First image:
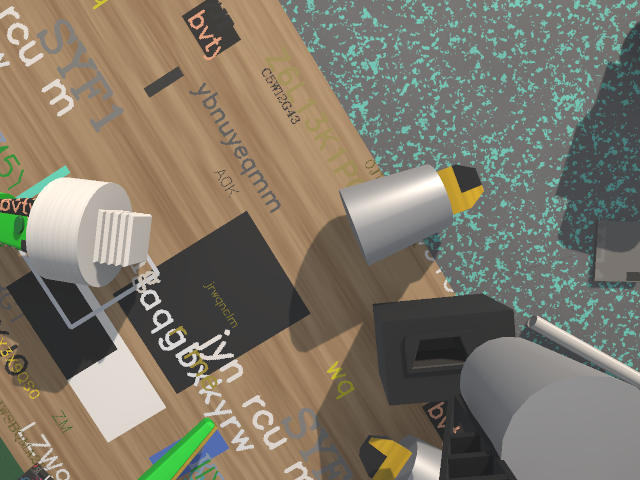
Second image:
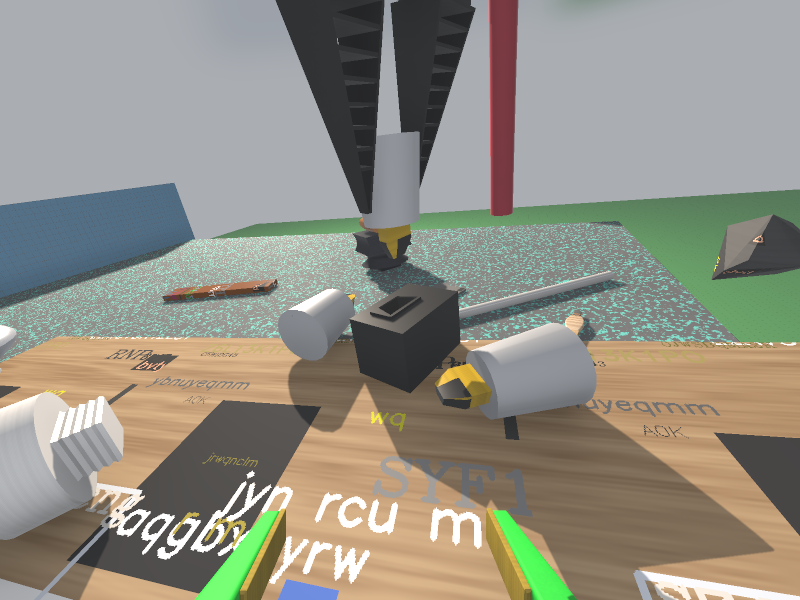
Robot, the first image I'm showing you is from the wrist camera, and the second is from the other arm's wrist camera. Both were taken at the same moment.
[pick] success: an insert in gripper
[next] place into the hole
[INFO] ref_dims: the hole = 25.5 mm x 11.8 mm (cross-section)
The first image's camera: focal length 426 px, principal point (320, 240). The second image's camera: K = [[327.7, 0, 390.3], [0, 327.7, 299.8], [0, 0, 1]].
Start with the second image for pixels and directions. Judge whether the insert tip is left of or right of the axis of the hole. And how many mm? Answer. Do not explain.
3.7 mm right
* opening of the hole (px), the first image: (440, 352)
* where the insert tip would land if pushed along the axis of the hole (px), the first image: (463, 341)
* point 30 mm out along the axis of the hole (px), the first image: (461, 378)
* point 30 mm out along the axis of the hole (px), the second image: (389, 255)
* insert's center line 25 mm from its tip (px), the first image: (513, 388)
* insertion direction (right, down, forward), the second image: [0.13, 0.91, 0.40]
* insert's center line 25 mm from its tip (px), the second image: (390, 213)
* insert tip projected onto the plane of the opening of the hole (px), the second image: (401, 295)
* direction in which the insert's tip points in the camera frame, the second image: [0.13, 0.91, 0.40]
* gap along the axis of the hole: 26.3 mm
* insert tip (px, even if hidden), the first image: (485, 361)
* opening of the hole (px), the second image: (396, 303)
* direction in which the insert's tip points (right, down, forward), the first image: [0.02, -0.06, 1.00]
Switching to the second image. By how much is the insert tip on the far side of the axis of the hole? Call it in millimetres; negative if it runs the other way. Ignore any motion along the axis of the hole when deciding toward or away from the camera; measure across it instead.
10.6
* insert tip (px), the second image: (396, 255)
